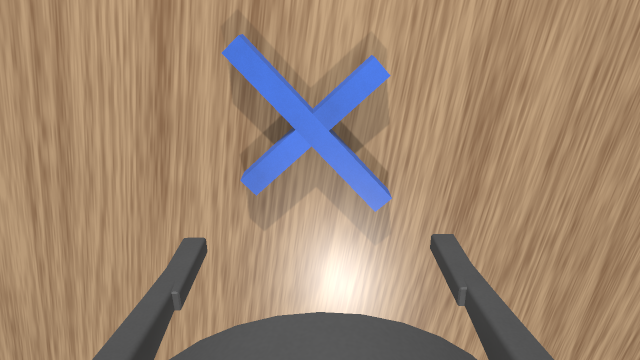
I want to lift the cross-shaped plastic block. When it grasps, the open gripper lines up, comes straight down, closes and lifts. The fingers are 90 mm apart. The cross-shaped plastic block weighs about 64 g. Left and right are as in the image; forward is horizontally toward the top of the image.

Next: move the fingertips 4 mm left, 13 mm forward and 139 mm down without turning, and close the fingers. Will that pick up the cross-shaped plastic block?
Yes.

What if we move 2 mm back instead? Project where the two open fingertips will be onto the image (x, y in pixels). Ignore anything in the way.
(207, 250) and (429, 246)

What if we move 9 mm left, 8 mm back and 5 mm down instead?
(189, 256) and (403, 253)
